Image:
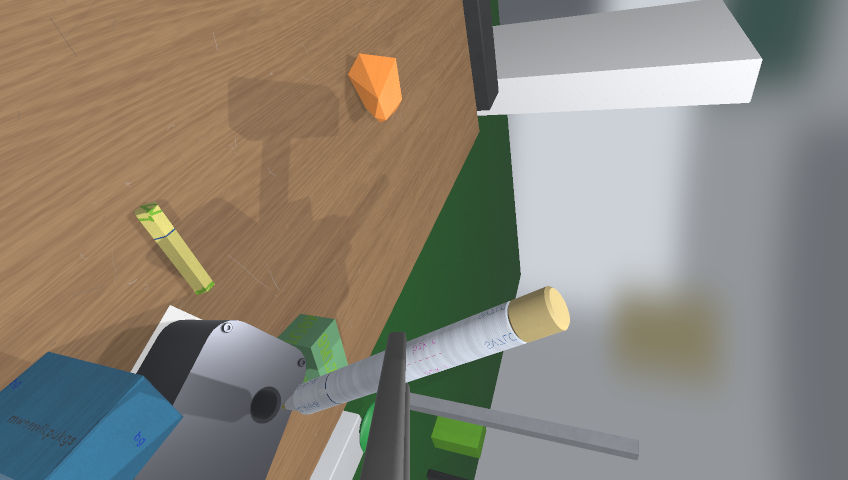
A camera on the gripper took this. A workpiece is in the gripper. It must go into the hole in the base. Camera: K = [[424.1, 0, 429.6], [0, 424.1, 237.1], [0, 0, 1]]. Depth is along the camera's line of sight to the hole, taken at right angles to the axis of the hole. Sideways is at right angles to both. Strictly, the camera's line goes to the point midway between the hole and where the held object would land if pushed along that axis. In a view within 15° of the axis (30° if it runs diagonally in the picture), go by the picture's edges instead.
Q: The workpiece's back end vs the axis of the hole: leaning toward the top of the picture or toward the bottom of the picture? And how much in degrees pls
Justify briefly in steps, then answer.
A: Leading end at (282,407)
50 mm back along its center line: (354,381)
If it were straight, that would be at (360,423)
The difference has a component of 39.6 px toward the top of the picture
At about 2.77 px/mm, that's 39.6 / 2.77 = 14.3 mm
Its back end leans asin(14.3 / 50) = 17° that way, so its leading end points toward the bottom of the picture
Answer: 17° up
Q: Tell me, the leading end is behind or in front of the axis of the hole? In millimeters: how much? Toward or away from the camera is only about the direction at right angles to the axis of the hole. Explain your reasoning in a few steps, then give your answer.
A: Leading end at (282,407), hole at (265,404)
Gap along the axis ≈ 12.2 mm
Pushed straight in, it lands at (267,403)
Its miss has a component of 1.0 px away from the viewer
Scale that way ≈ 1.8 px/mm
Offset = 1.0 / 1.8 = 0.6 mm
Answer: 0.6 mm behind
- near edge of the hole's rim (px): (253,402)
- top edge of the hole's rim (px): (270,389)
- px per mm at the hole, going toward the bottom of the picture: 2.4
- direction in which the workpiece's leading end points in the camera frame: [-0.75, 0.41, 0.52]
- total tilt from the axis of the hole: 18°
